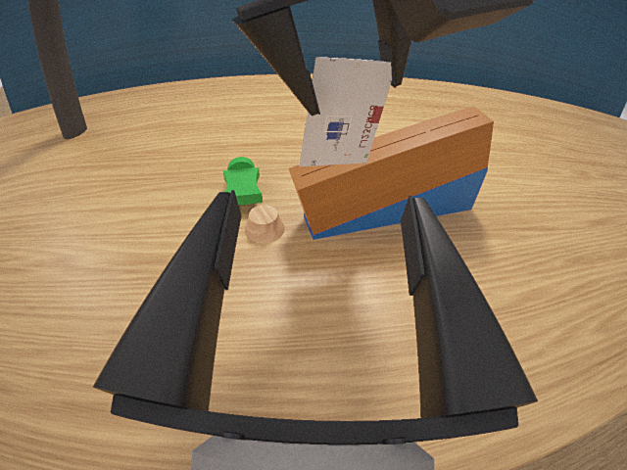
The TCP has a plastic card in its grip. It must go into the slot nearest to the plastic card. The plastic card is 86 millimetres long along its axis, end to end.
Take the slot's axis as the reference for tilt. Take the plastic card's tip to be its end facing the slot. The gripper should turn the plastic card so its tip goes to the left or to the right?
So the tip goes to the right.
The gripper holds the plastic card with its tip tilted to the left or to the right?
The tip is tilted to the left.
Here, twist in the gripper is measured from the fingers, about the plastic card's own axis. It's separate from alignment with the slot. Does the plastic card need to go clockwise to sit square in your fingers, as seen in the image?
No
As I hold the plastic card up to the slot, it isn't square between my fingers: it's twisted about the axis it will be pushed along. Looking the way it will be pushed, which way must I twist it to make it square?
Counterclockwise
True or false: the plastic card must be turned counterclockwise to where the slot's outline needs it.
True
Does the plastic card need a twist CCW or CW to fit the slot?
It needs a 2° twist CCW.
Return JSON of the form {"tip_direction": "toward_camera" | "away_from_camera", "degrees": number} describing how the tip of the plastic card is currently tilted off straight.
{"tip_direction": "away_from_camera", "degrees": 4}
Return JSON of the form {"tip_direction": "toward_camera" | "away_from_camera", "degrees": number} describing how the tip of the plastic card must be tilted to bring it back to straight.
{"tip_direction": "toward_camera", "degrees": 4}
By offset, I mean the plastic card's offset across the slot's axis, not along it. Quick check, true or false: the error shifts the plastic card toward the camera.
True
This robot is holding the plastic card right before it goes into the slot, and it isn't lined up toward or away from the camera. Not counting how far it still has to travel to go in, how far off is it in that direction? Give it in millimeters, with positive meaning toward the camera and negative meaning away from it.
+13.0 mm
